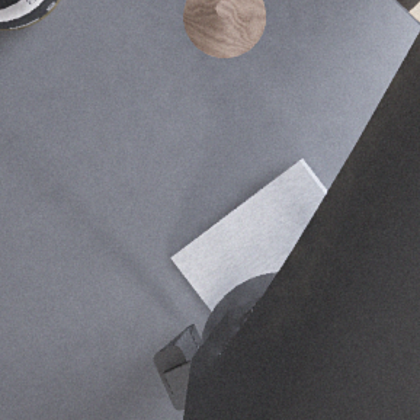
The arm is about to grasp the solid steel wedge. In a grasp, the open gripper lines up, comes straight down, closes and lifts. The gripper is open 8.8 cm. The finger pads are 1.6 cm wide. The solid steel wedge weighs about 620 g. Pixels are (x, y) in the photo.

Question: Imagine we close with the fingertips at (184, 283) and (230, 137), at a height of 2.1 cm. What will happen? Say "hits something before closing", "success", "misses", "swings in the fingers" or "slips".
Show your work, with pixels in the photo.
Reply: Way in: clear.
Between the pads: nothing. They close 1.0 cm short of it.
Answer: misses
